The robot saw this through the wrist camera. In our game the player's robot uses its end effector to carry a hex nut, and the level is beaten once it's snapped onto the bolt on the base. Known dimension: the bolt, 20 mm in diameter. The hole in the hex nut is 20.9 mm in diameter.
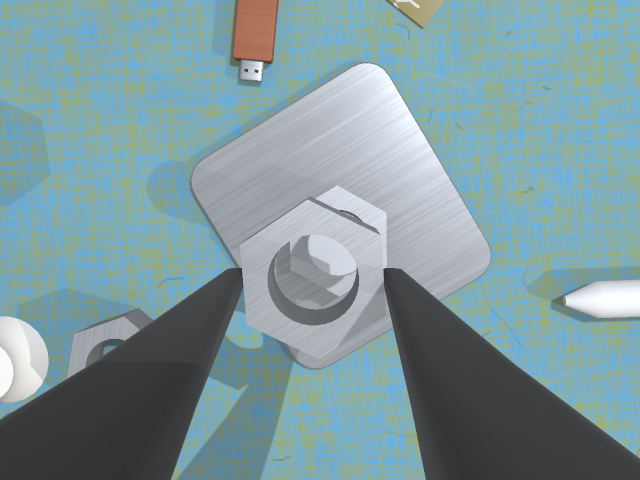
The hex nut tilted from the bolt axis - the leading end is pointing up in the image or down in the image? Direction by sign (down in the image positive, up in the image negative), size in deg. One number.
-2
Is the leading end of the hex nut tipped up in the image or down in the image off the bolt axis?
up
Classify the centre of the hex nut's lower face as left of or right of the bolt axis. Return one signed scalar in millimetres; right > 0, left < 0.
-5.8
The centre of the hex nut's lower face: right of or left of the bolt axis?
left
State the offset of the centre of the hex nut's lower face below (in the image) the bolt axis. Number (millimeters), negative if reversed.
+3.3
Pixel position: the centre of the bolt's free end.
(338, 245)
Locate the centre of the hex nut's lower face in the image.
(315, 268)
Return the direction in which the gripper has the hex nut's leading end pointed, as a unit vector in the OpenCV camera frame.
[0.02, -0.11, 0.99]
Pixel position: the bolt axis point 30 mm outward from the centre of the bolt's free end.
(338, 255)
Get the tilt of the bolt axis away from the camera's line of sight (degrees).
5 deg
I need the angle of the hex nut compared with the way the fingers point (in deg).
8 deg
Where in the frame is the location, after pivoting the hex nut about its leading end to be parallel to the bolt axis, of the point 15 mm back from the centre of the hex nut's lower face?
(312, 276)
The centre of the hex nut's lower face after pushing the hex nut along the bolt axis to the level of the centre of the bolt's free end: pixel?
(319, 256)
